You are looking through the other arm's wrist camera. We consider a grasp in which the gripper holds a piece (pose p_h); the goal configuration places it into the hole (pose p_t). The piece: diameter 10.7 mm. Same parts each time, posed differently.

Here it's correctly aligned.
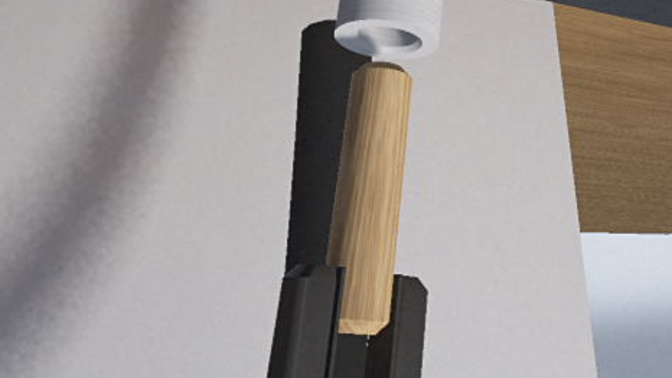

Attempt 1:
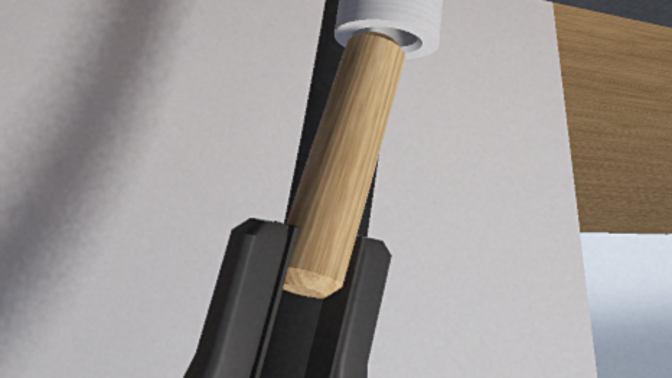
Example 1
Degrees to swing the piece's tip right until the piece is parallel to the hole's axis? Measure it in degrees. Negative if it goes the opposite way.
-9
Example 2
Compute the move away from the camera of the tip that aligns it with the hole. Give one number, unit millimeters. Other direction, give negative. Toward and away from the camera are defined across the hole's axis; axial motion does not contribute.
1

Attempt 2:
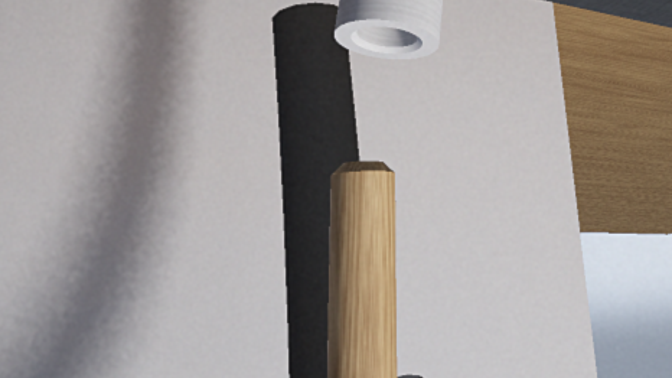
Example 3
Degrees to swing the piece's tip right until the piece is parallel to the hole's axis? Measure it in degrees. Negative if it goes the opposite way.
7
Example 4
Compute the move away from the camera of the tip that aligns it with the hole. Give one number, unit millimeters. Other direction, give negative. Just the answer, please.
-2
